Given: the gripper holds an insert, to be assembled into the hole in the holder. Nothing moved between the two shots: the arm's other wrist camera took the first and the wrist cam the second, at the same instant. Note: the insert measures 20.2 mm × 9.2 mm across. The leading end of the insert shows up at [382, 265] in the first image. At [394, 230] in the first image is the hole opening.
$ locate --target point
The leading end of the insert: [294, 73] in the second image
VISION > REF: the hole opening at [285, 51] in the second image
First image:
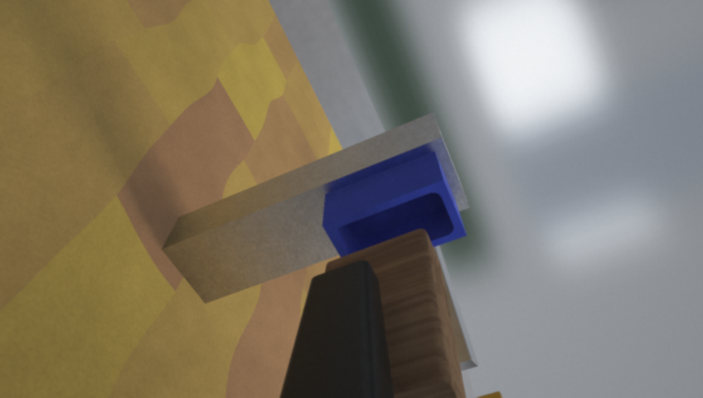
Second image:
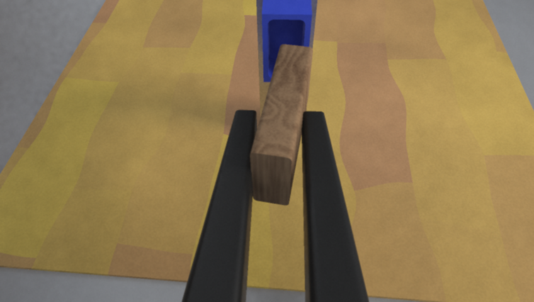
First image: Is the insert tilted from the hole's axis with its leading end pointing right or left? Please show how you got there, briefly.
Leading end at [382, 265]
10 mm back along its center line: [382, 295]
If it were straight, that would be at [385, 302]
The difference has a component of 2.4 px left
At about 5.88 px/mm, that's 2.4 / 5.88 = 0.4 mm
Its rear end leans asin(0.4 / 10) = 2° that way, so its leading end points right
=> right

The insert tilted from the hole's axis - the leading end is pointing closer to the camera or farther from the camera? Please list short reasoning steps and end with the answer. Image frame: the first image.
Leading end at [382, 265]
10 mm back along its center line: [382, 295]
If it were straight, that would be at [385, 302]
The difference has a component of 6.6 px closer to the camera
At about 4.42 px/mm, that's 6.6 / 4.42 = 1.5 mm
Its rear end leans asin(1.5 / 10) = 9° that way, so its leading end points farther from the camera
=> farther

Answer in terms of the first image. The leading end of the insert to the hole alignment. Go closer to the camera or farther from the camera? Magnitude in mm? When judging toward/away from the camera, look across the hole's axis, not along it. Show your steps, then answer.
The first image: leading end at [382, 265], hole at [394, 230]
The second image: leading end at [294, 73], hole at [285, 51]
Let g be the gap along the axis, d the offset away from the first image's camera, and s the offset to the right in the first image
s ≈ -2.9 mm
In the first image it looks 6.2 mm out along the axis: 0.58 g + 0.82 d + 0.02 s = 6.2
In the second image it looks 2.8 mm across the axis (right is positive): 0.95 d + 0.33 s = 2.8
Solving: g = 5.2 mm, d = 4.0 mm
=> 4.0 mm closer

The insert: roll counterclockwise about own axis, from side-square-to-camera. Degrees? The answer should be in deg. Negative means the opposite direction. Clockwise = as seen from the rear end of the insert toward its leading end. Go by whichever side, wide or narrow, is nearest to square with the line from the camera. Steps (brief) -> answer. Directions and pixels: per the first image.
Across its leading end, its midline runs from [334, 282] to [433, 247]
Square to the camera, that would run from [329, 264] to [437, 266]
So it's rolled about 23° counterclockwise
=> 23

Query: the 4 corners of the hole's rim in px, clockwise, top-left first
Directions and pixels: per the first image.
[333, 229], [438, 189], [456, 232], [355, 267]

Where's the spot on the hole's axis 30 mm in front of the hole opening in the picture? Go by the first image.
[409, 351]

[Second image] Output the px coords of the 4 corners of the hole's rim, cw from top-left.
[267, 19], [305, 19], [301, 78], [268, 78]

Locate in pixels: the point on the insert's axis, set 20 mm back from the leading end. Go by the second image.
[283, 123]

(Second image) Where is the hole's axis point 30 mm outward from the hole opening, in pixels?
[284, 128]

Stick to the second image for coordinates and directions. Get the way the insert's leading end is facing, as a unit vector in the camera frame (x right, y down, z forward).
[0.19, -0.77, 0.60]

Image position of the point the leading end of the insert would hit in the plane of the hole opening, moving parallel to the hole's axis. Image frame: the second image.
[294, 62]

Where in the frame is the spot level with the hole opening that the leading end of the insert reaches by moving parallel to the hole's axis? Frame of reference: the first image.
[381, 248]

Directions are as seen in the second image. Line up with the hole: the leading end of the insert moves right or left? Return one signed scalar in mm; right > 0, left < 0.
-2.7

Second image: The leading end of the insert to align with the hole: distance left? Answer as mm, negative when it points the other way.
2.7
